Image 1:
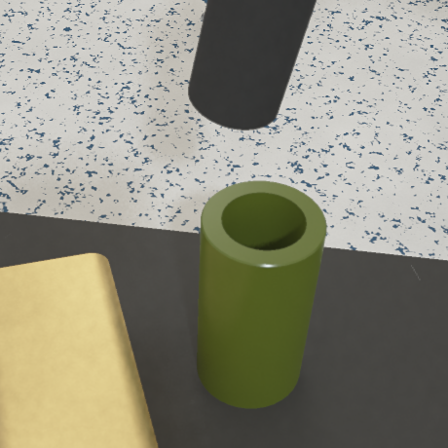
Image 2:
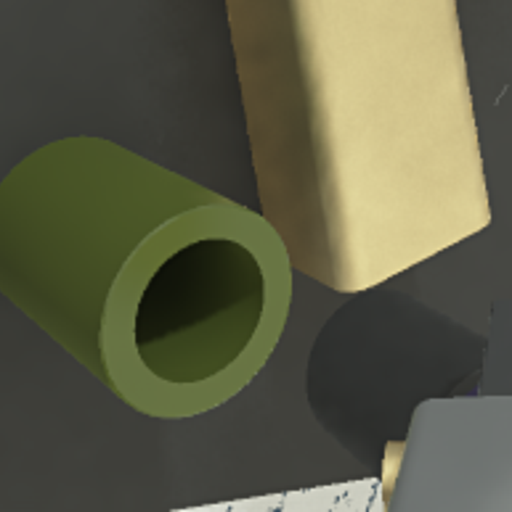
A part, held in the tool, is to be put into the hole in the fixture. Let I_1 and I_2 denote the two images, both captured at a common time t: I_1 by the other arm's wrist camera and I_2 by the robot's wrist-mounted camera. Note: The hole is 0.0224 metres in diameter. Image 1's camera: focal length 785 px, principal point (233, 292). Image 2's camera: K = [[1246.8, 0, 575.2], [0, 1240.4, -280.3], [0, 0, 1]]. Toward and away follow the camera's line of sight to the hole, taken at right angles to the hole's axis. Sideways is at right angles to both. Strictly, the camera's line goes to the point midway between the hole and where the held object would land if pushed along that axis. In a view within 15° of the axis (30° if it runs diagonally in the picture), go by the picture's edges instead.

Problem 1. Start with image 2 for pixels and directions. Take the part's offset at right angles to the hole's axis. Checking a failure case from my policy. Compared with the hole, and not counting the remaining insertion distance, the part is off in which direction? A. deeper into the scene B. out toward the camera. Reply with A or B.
A
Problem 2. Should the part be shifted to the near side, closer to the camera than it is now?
Yes
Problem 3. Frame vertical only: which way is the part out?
Toward the top
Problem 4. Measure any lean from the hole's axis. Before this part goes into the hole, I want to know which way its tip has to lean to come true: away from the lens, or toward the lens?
Toward the lens
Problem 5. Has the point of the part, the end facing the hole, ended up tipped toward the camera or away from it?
Away from it
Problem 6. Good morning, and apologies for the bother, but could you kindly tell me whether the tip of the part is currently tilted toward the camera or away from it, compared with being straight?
Away
